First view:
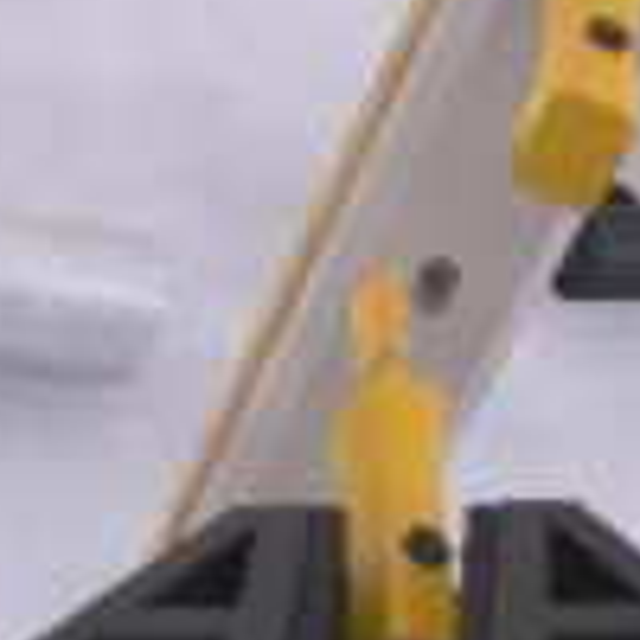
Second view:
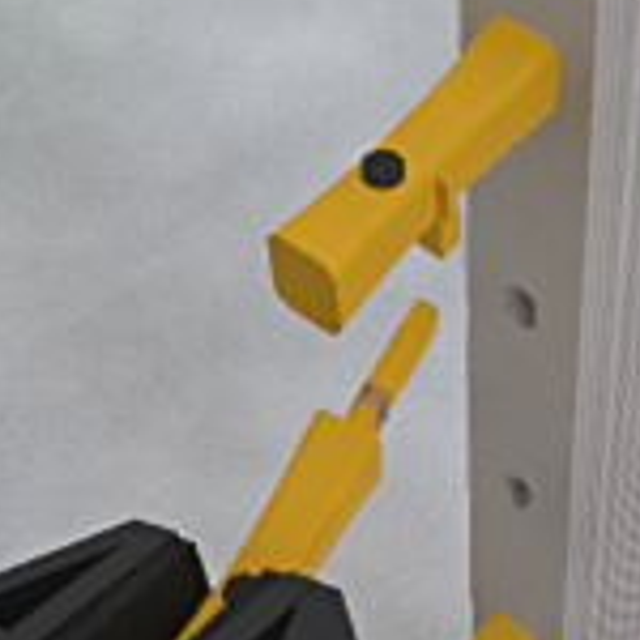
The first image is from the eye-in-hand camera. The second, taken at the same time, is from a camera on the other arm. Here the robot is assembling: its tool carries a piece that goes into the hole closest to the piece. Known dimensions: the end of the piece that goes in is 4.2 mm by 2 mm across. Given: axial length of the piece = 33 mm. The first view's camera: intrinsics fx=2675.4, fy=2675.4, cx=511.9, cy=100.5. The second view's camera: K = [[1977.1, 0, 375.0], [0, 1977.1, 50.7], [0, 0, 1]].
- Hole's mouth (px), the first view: (434, 286)
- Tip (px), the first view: (375, 292)
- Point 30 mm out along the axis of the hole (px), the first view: (366, 598)
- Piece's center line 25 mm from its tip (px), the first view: (399, 579)
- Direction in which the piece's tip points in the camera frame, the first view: [-0.09, -0.57, 0.82]
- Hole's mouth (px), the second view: (520, 307)
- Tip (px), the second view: (425, 316)
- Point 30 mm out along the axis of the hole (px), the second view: (244, 613)
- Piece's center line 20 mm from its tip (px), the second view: (288, 545)
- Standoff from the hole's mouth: 5.8 mm
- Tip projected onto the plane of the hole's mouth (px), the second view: (475, 263)
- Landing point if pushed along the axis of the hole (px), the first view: (388, 239)
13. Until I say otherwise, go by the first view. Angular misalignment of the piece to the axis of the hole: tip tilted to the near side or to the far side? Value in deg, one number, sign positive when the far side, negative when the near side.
-1.5
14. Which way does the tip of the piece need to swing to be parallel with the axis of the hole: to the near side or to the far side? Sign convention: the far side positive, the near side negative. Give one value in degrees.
1.5
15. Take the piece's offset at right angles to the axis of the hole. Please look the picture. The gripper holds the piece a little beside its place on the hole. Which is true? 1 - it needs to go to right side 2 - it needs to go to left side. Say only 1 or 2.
1
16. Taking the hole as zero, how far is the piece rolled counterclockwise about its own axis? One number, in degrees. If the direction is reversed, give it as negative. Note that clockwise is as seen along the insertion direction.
-3.7
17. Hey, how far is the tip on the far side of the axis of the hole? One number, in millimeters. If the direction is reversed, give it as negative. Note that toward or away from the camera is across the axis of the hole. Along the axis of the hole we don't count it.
-2.8
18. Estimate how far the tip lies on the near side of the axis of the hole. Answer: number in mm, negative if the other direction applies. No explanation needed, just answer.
2.8
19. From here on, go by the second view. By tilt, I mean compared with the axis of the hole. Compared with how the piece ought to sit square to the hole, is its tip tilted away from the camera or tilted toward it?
Away from the camera
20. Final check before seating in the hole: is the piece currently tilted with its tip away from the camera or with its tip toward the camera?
It is tilted with its tip 5.5° away from the camera.
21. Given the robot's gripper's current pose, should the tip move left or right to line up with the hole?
Right
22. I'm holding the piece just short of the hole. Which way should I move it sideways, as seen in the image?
Right.
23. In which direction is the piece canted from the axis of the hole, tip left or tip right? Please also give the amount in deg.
Left, 10.4°
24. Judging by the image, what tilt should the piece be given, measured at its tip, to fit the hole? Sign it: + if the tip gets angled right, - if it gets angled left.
10.4°
